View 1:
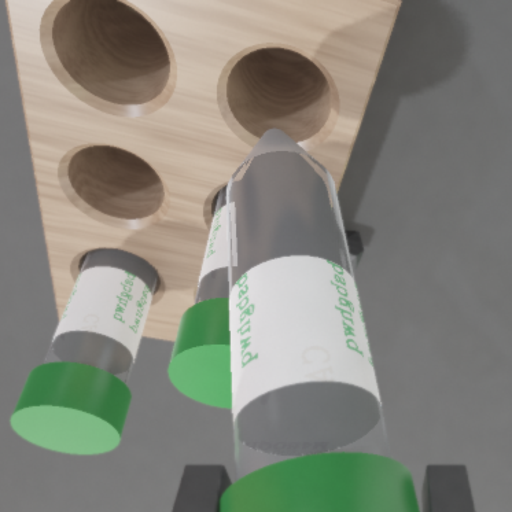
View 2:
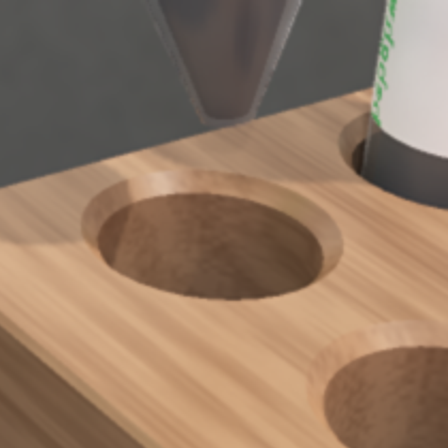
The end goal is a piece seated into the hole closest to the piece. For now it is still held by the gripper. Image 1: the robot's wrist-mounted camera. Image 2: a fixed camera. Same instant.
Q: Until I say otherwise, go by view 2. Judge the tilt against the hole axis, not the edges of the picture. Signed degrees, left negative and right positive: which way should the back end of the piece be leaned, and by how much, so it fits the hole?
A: +8°

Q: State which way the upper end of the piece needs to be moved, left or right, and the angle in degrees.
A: Right, 8 degrees

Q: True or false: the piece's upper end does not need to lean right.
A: false

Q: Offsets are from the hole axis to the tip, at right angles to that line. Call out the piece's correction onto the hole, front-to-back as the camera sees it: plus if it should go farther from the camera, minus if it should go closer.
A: -0.9 mm

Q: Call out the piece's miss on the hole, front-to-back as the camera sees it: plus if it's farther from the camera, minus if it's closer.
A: +0.9 mm

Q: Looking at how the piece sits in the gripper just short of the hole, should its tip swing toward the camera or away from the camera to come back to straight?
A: Its tip should swing 5° away from the camera.
